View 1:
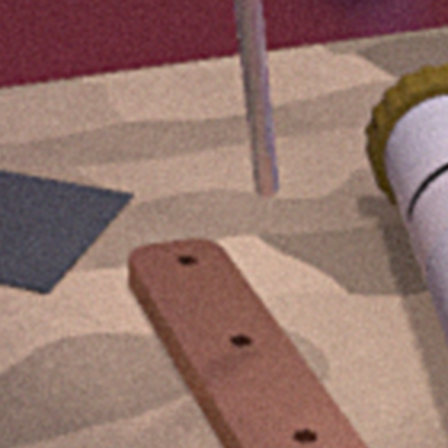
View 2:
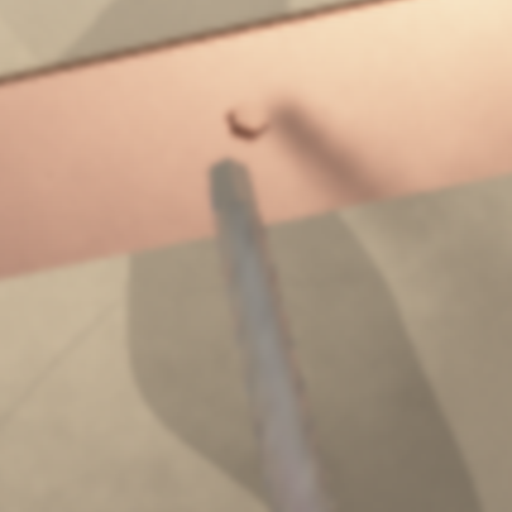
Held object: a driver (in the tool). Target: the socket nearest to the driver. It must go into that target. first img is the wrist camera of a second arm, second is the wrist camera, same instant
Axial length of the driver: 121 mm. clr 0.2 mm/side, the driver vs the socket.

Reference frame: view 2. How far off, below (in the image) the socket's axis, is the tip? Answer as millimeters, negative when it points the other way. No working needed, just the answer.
-3

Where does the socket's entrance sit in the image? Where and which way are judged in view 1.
(240, 340)

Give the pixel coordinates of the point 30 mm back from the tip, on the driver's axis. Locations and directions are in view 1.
(252, 51)

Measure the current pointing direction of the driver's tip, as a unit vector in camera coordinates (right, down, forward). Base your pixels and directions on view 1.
[0.18, 0.59, 0.79]

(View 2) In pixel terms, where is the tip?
(227, 176)

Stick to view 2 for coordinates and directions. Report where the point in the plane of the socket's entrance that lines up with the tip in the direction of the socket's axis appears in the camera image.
(261, 98)

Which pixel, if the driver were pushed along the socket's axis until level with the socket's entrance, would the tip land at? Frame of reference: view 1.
(254, 344)

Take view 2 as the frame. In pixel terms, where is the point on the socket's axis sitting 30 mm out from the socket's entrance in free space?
(215, 192)

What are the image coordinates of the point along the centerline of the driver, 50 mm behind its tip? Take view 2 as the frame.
(291, 460)

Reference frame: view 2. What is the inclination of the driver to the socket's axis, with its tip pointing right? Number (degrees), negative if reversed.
-12

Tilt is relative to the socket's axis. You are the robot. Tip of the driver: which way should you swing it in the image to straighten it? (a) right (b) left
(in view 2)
a

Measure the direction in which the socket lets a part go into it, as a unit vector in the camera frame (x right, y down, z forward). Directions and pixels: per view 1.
[0.00, 0.76, 0.65]

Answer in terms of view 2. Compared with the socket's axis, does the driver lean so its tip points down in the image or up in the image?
Up

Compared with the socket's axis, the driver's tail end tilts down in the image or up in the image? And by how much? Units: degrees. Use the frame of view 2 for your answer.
Down, 11 degrees

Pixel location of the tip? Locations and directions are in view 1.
(267, 191)

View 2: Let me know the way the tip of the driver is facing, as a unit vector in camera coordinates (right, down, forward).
[-0.21, -0.44, 0.87]

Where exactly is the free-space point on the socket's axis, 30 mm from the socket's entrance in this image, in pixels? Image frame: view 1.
(250, 205)

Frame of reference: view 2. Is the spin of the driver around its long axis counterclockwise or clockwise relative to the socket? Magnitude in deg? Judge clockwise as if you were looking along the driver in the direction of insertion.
Can't tell exactly from this view: probably between 21 degrees clockwise and 8 degrees counterclockwise. I'd look again from closer, or from another side.

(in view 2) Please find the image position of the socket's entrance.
(247, 121)
